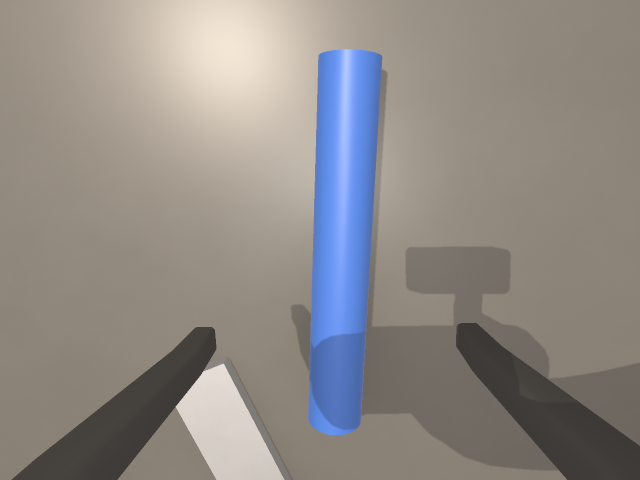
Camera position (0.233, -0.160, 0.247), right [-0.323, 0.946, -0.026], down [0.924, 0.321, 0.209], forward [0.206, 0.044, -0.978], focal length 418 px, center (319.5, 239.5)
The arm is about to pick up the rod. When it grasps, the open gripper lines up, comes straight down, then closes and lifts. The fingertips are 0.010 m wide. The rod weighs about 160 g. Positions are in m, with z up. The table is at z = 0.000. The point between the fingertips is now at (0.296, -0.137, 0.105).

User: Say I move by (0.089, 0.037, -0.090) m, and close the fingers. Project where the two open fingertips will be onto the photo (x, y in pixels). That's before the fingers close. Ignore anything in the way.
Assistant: (273, 417) and (414, 416)

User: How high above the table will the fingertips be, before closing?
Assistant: 0.015 m

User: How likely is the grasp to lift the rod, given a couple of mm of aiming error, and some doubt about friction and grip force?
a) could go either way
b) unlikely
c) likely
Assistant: a

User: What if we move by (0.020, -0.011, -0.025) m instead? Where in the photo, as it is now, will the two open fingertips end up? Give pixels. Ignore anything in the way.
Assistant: (195, 346) and (398, 343)

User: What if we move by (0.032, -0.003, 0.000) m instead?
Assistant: (186, 410) and (416, 408)

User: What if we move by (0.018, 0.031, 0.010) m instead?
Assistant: (276, 422) and (525, 420)

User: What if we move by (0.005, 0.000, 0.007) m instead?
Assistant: (207, 359) and (456, 356)
